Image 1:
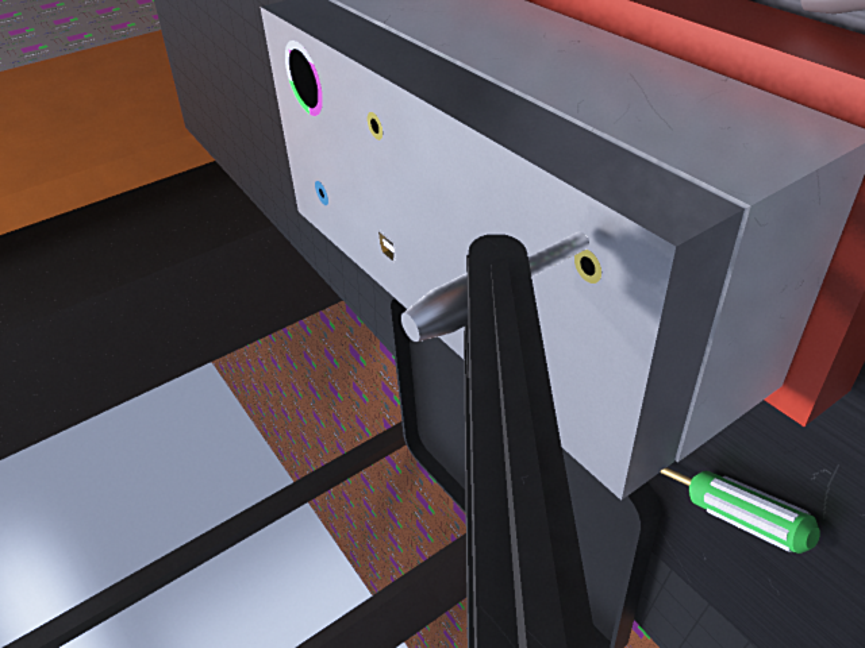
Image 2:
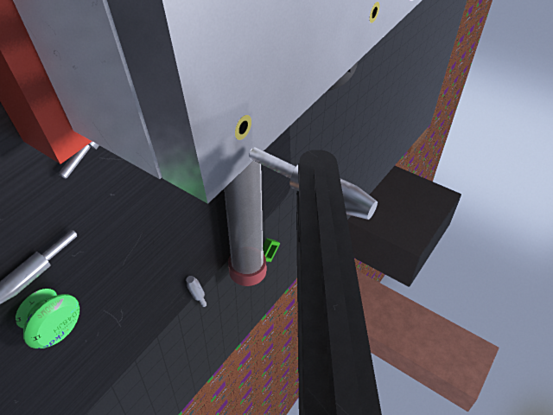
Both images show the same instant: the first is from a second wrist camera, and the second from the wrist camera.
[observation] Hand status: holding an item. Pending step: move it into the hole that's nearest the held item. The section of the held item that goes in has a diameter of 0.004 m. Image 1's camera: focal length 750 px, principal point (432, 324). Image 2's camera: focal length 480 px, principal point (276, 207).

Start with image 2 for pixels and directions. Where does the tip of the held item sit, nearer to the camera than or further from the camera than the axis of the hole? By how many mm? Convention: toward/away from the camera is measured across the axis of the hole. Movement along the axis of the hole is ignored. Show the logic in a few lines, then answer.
Image 2: leading end at (251, 152), hole at (243, 127)
Image 1: leading end at (584, 239), hole at (587, 266)
Let g be the gap along the axis, d the offset away from image 2's camera, and s the offset downward in image 2
s ≈ 6.1 mm
In image 2 it looks 5.6 mm out along the axis: 0.85 g + 0.52 d - 0.01 s = 5.6
In image 1 it looks -5.2 mm across the axis (down is positive): -0.99 d + 0.14 s = -5.2
Solving: g = 2.9 mm, d = 6.1 mm
=> 6.1 mm further
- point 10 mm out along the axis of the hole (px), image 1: (553, 284)
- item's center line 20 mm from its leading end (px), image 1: (509, 277)
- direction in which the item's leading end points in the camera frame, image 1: [0.81, -0.41, 0.42]
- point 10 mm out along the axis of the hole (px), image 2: (269, 139)
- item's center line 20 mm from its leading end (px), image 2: (303, 177)
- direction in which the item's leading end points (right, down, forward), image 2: [-0.81, -0.42, 0.41]
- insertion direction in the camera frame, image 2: [-0.81, -0.42, 0.41]
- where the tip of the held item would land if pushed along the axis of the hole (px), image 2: (244, 149)
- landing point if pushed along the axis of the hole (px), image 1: (594, 234)
